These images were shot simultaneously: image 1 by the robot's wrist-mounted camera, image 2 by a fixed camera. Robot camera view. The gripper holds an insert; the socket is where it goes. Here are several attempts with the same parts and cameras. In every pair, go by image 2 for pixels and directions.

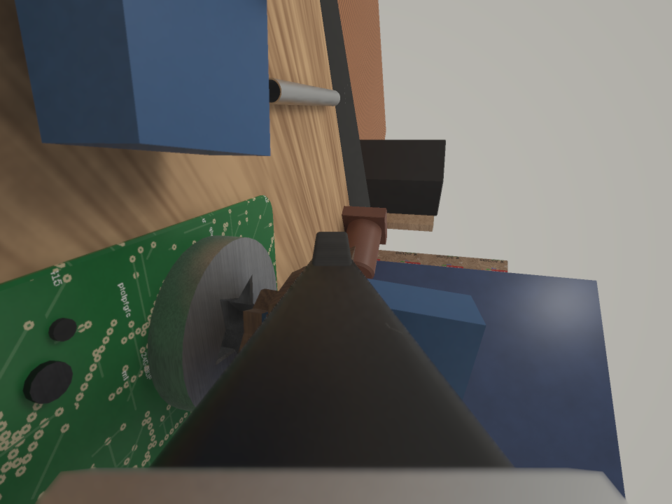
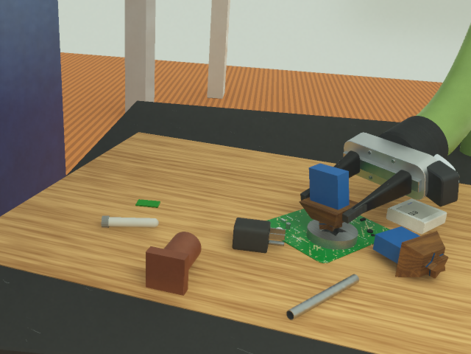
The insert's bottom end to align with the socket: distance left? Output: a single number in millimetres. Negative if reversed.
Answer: -3.4

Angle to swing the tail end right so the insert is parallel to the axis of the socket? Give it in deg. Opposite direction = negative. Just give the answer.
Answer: 8

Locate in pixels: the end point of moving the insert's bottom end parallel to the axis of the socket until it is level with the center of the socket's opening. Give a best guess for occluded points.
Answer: (329,228)

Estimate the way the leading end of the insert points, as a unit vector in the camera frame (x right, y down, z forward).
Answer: [0.08, 0.93, 0.35]

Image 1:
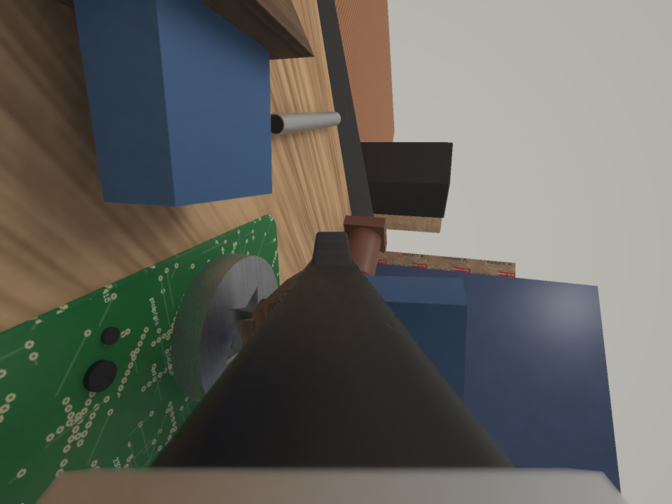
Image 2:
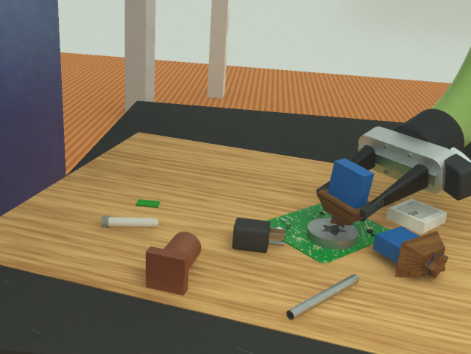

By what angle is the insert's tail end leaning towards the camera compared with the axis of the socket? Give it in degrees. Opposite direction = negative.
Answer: 3

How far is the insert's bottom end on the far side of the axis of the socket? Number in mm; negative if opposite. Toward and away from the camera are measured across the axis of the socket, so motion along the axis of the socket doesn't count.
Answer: 4.7

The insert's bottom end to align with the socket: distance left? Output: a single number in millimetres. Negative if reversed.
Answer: 7.7

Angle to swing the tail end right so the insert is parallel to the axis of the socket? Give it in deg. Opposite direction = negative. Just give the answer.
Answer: -5

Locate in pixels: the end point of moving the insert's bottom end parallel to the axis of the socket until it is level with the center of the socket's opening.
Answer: (339,228)

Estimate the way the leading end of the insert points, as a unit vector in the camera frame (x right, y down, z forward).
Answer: [-0.13, 0.89, 0.43]

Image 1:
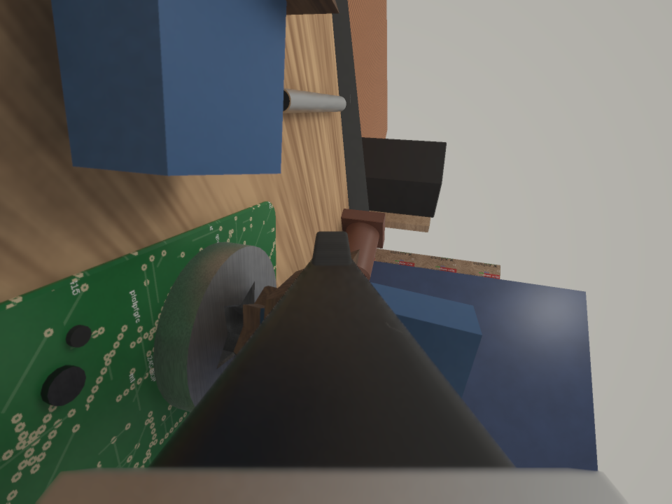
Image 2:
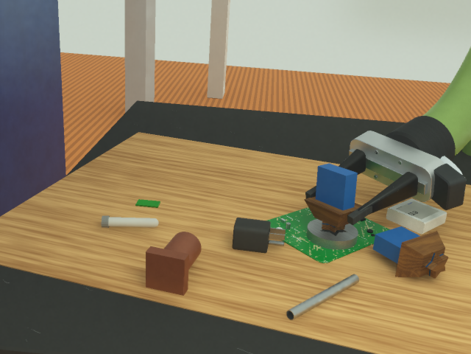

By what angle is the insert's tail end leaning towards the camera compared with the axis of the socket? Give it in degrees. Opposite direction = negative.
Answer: -3

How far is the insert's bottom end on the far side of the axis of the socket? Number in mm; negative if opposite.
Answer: -2.8

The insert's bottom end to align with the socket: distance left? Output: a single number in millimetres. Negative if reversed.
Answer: -0.4

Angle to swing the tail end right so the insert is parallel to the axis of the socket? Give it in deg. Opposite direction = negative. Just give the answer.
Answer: 3

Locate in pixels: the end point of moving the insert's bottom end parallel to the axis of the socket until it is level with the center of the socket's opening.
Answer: (332,230)

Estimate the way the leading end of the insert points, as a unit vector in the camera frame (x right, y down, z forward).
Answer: [-0.02, 0.95, 0.32]

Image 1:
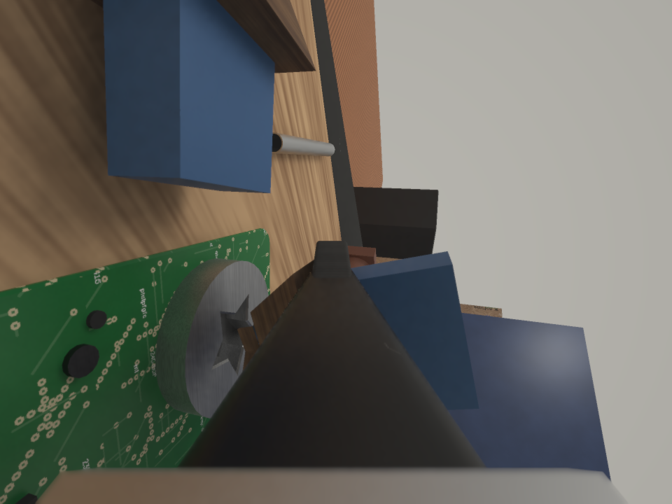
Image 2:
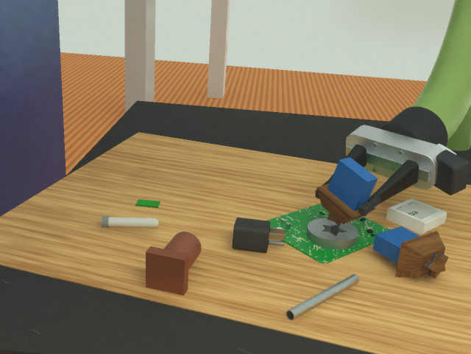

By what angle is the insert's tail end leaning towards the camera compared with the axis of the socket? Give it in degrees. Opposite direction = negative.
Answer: 10

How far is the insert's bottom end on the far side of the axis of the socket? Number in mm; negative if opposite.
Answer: 4.5

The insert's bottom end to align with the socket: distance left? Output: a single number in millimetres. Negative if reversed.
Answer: 2.9

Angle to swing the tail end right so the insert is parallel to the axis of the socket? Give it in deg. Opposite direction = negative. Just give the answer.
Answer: -12

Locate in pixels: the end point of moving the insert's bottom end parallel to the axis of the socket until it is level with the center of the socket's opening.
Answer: (335,227)

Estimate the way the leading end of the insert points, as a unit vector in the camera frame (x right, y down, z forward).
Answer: [-0.24, 0.81, 0.54]

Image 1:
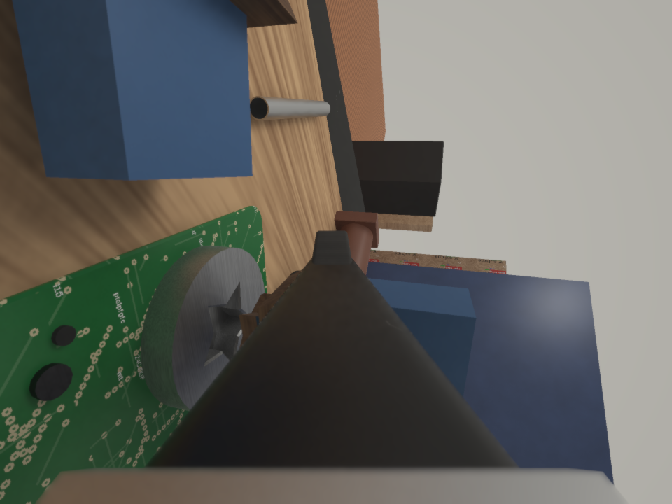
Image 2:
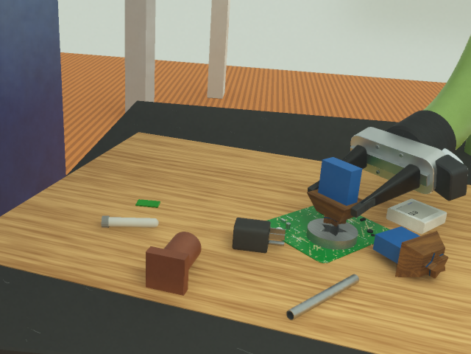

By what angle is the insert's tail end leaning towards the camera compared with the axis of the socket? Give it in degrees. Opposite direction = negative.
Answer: 0

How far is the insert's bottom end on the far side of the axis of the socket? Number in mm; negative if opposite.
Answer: 0.0

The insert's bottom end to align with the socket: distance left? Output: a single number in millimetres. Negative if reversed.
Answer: 0.0

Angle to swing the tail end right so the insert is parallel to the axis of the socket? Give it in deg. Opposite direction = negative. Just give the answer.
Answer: 0

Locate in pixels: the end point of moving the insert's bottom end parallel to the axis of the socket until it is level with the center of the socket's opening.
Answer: (332,229)

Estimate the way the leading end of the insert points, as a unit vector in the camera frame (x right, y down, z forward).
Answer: [-0.07, 0.93, 0.37]
